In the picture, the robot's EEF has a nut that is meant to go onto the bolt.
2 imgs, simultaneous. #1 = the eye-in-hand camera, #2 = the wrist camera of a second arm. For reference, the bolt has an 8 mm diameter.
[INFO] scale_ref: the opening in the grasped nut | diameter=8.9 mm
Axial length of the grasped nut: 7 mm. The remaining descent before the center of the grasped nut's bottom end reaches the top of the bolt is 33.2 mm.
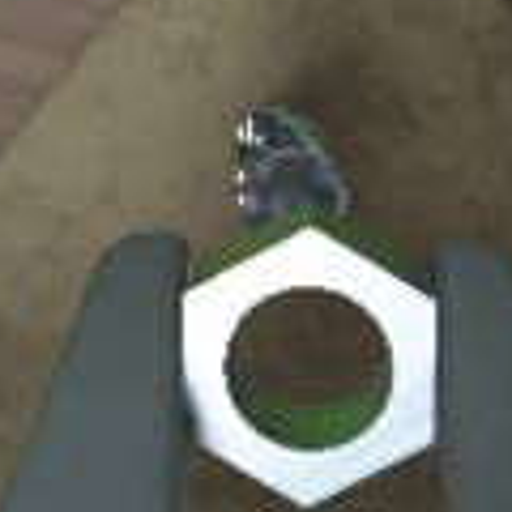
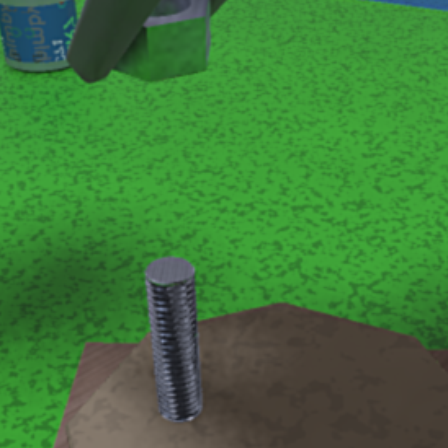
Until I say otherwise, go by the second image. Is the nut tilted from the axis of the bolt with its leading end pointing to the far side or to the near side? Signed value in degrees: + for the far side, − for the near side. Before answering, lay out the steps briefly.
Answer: If it were straight, the nut would be seen about 71° from end-on
It's seen about 66° from end-on
Its rear end leans 71 - 66 = 5° to the near side, so its leading end points to the far side
Answer: +5

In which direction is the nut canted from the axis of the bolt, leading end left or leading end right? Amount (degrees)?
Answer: 0°

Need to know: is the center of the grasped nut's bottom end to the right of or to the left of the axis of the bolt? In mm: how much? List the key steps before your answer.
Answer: Leading end at [158, 57], bolt at [169, 269]
Gap along the axis ≈ 33.2 mm
Pushed straight on, it lands at [174, 274]
Its miss has a component of 4.3 px right
Scale that way ≈ 6.49 px/mm
Offset = 4.3 / 6.49 = 0.7 mm
Answer: right, 0.7 mm

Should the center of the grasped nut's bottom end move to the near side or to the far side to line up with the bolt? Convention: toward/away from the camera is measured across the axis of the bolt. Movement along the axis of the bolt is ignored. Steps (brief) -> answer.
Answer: Leading end at [158, 57], bolt at [169, 269]
Gap along the axis ≈ 33.2 mm
Pushed straight on, it lands at [174, 274]
Its miss has a component of 5.7 px to the near side
Scale that way ≈ 3.6 px/mm
Offset = 5.7 / 3.6 = 1.6 mm
Answer: far side

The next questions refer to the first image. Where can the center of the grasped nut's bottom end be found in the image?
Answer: [309, 328]

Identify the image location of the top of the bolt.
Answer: [293, 200]

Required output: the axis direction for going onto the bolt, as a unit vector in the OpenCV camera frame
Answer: [0.02, -0.04, 1.00]

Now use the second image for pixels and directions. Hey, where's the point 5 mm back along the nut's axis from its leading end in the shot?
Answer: [155, 17]

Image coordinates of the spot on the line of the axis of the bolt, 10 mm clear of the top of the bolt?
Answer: [165, 212]

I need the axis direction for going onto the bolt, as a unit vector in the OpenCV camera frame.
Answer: [-0.01, 0.77, 0.64]

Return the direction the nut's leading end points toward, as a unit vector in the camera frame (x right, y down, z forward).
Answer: [-0.02, 0.71, 0.70]

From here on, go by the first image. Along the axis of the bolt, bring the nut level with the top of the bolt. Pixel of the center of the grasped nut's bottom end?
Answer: [282, 220]
